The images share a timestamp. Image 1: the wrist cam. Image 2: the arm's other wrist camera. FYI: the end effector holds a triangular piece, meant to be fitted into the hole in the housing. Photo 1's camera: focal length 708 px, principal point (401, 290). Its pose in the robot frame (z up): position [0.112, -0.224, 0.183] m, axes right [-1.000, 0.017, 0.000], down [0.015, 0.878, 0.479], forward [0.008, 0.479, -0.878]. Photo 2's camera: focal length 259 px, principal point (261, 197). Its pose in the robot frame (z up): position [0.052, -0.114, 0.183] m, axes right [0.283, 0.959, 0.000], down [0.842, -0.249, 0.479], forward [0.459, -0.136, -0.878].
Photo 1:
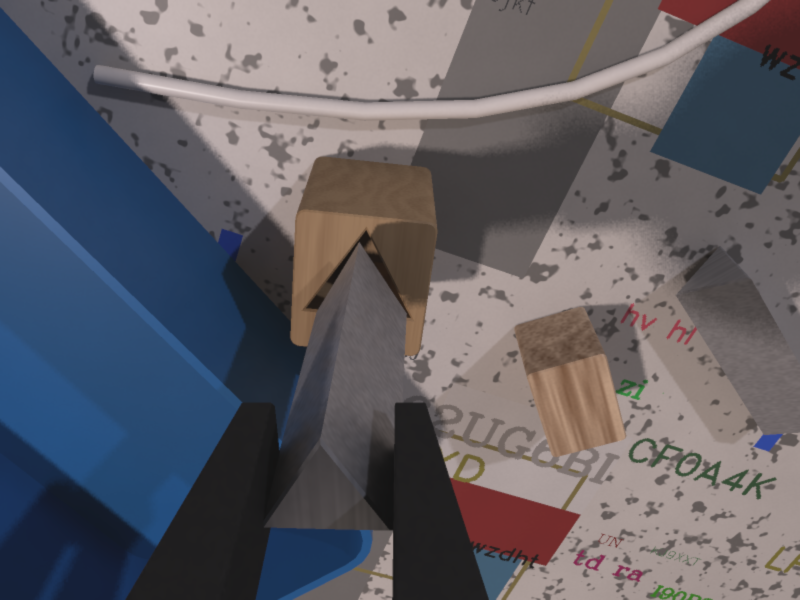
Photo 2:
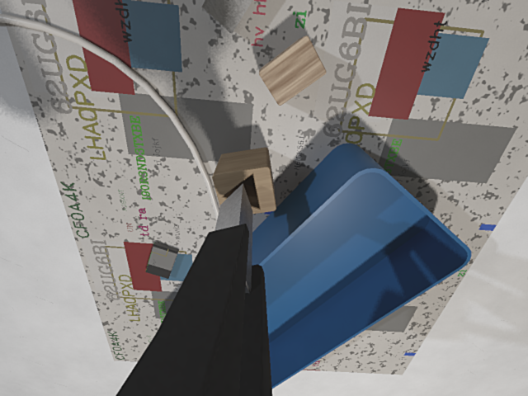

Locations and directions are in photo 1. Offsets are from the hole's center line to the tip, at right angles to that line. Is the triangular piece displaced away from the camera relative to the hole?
No
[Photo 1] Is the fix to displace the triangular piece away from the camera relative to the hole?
Yes
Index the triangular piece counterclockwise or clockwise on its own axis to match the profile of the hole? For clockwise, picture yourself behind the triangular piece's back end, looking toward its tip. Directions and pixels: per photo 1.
clockwise
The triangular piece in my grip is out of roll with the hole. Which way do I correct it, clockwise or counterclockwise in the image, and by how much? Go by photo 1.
Clockwise, by 6°.
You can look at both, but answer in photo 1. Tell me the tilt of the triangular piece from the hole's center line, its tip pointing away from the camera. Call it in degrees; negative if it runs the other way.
-1
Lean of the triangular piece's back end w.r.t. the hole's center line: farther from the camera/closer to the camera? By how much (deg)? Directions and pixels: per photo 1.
1° farther
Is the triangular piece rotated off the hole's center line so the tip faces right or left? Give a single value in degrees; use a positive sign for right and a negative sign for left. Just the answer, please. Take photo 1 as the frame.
2
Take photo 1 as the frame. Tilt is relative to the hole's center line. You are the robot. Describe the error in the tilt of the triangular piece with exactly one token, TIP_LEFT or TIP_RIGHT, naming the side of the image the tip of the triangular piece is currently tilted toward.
TIP_RIGHT
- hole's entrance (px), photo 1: (360, 287)
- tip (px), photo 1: (360, 289)
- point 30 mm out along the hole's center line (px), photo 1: (353, 360)
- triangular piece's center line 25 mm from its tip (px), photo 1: (350, 352)
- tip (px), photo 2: (238, 199)
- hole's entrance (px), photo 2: (245, 193)
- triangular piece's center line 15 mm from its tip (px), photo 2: (237, 213)
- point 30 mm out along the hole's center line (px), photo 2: (241, 220)
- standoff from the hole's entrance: 7.1 mm
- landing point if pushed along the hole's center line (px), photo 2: (239, 194)
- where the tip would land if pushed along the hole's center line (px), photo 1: (362, 274)
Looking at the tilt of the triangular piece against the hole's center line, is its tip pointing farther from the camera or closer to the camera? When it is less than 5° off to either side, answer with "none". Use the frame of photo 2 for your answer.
none
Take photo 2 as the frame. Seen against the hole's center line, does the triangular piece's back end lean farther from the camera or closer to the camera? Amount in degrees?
1° farther
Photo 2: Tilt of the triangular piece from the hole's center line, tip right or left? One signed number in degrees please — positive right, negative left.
-1
